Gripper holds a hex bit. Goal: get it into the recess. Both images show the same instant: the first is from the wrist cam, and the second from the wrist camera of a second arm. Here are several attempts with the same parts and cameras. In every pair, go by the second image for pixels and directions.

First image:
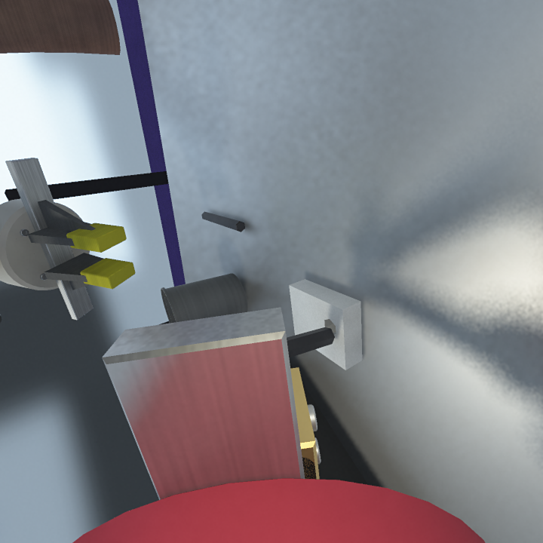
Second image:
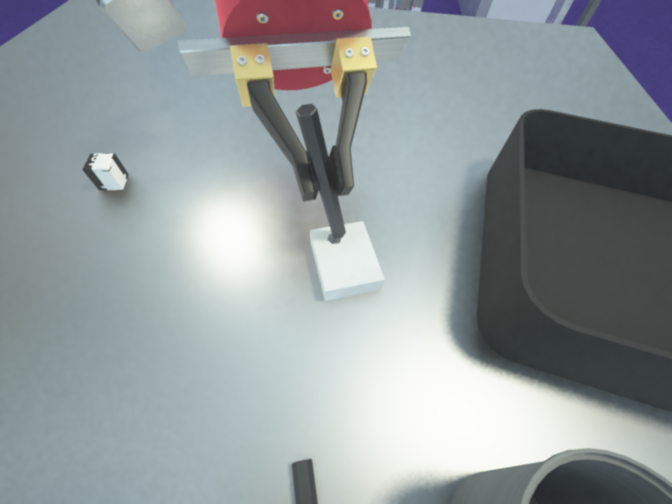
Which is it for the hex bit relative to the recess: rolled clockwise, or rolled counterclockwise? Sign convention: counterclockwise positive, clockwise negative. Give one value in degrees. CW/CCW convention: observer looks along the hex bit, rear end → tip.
-16
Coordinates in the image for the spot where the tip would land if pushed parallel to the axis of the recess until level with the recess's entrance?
(338, 235)

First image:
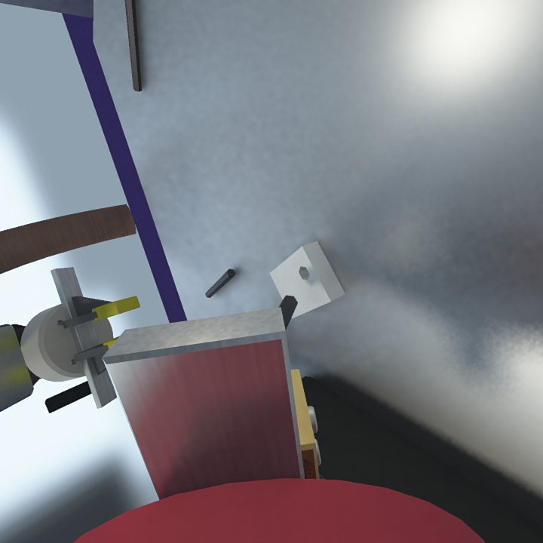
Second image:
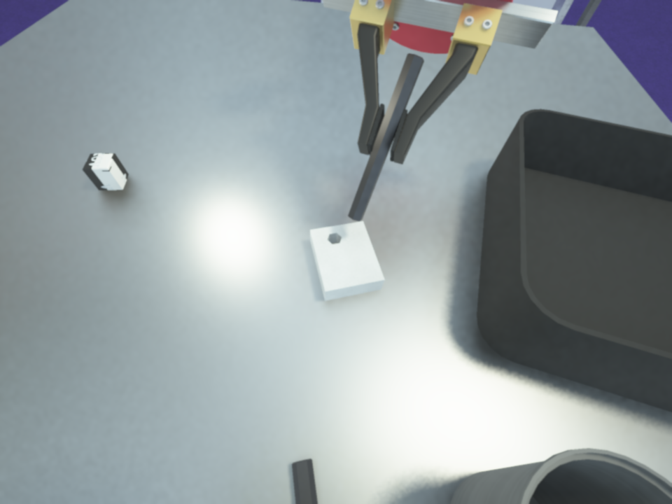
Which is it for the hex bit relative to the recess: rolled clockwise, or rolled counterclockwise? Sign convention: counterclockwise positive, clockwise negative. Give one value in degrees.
-12
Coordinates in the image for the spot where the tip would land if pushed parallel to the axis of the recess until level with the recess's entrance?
(352, 236)

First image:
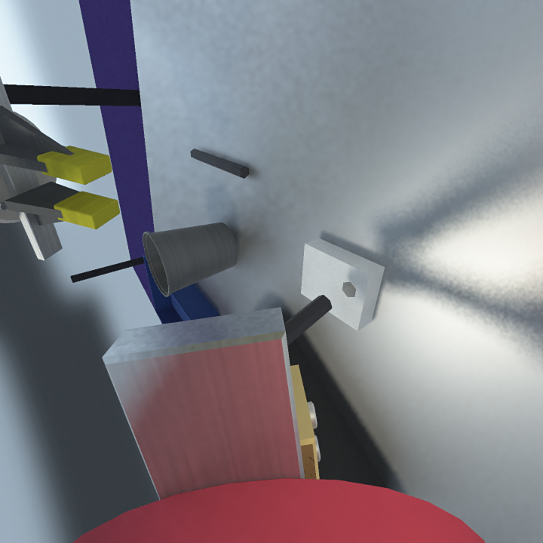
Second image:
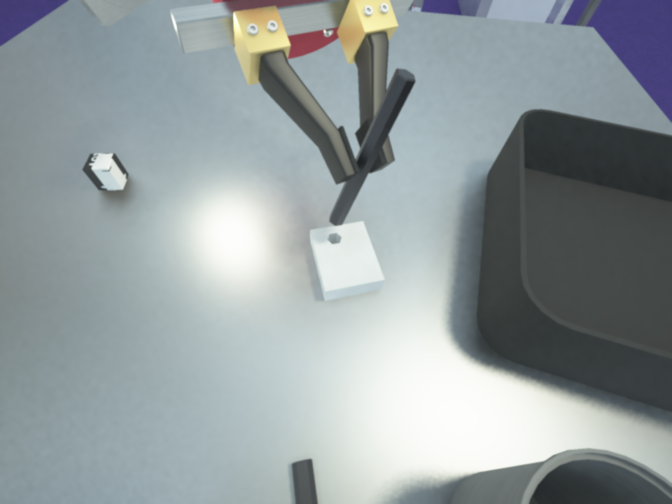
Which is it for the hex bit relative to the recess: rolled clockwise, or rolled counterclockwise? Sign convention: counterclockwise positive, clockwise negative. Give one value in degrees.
12
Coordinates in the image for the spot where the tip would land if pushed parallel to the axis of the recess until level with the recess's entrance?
(334, 238)

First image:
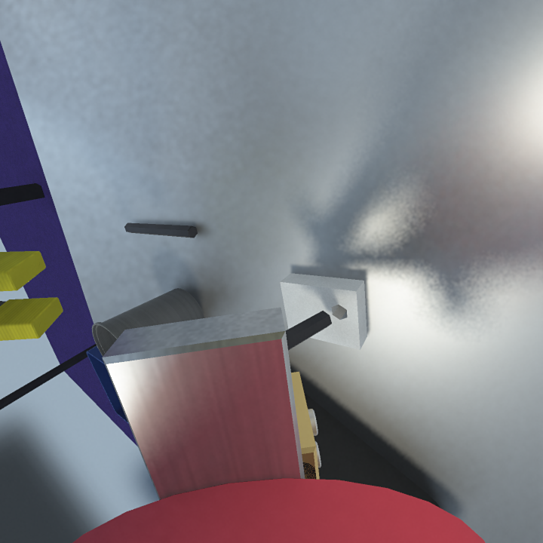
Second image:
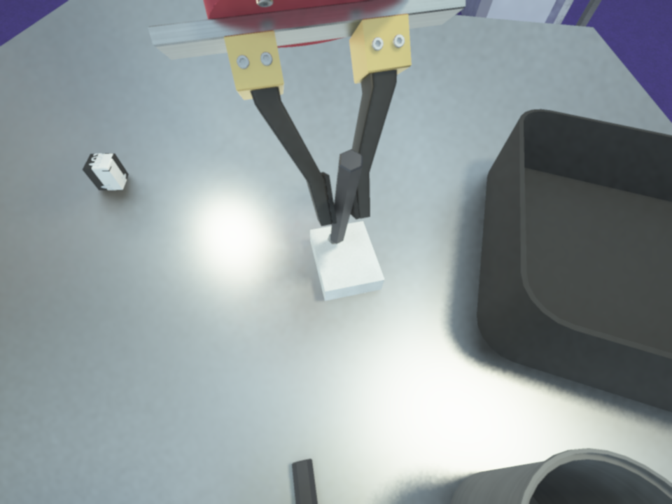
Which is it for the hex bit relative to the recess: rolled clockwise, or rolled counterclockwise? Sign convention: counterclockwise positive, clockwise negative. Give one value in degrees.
15
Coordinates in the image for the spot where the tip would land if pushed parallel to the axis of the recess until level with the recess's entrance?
(336, 244)
